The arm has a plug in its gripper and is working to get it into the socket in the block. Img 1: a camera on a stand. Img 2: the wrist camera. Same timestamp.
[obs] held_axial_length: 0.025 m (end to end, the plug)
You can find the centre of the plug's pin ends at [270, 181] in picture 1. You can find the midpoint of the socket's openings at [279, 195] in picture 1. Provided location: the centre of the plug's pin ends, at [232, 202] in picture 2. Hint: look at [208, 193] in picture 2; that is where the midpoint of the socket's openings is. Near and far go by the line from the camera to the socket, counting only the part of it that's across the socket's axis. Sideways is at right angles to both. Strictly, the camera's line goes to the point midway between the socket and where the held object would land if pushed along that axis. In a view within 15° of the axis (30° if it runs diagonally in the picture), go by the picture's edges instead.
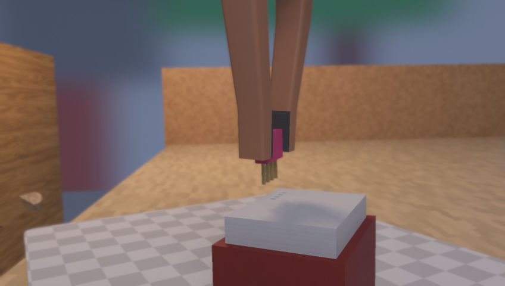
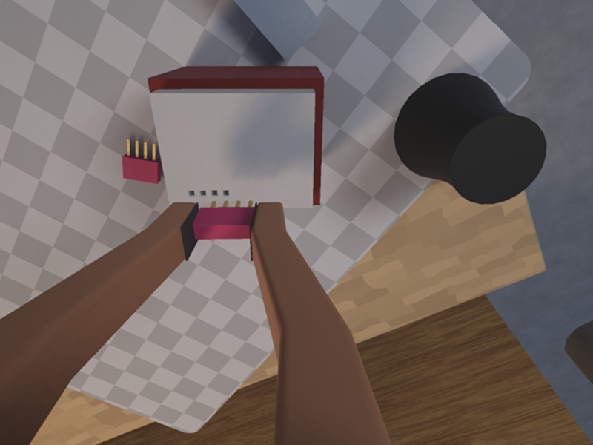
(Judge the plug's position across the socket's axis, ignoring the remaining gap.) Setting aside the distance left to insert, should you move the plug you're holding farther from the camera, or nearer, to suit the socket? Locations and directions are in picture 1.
Farther
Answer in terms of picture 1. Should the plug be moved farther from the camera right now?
Yes
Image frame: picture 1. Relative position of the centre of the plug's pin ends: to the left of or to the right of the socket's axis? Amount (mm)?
4.5 mm left
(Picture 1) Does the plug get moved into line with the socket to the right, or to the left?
right
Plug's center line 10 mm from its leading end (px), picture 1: [269, 161]
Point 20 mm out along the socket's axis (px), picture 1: [278, 157]
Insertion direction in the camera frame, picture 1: [0.02, 1.00, 0.10]
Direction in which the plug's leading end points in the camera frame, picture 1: [0.03, 0.99, 0.12]
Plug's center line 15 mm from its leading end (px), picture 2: [227, 218]
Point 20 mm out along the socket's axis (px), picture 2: [197, 213]
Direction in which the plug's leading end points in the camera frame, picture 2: [-0.02, -0.47, 0.88]
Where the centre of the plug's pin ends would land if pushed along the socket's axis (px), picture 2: [236, 192]
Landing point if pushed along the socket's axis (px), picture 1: [270, 200]
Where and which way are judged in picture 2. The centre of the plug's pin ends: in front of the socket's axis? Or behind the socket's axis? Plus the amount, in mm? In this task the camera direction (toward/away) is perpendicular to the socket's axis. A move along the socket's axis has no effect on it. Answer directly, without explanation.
5.8 mm in front
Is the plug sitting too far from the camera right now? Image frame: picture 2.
No
